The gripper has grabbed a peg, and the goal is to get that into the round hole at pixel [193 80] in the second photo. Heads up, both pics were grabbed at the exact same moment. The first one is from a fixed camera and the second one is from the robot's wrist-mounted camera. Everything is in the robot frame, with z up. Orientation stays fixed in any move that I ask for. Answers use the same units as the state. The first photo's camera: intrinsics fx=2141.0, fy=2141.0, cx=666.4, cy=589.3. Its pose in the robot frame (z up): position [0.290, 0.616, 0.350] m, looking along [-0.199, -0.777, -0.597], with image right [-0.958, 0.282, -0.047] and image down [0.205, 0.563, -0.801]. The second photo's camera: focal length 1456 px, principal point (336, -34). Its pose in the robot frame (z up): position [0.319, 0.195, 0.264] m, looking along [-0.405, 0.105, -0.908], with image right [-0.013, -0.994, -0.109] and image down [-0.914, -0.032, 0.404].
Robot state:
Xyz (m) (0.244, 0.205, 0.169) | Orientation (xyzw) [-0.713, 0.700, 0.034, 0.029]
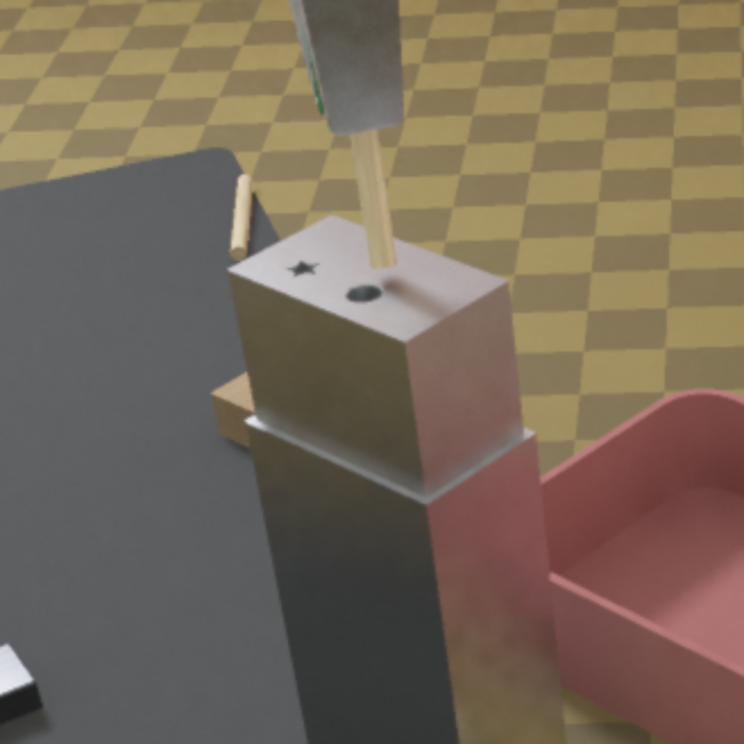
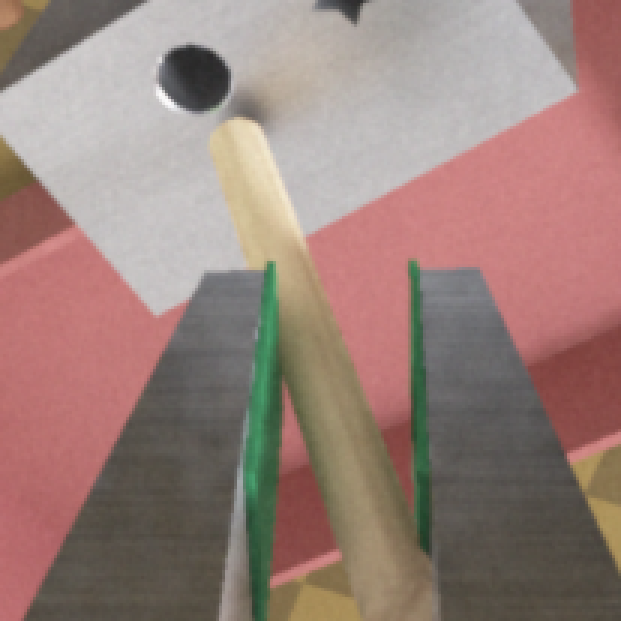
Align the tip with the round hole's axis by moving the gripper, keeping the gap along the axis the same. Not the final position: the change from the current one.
(0.005, 0.005, 0.000)
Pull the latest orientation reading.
[-0.713, 0.700, 0.034, 0.029]
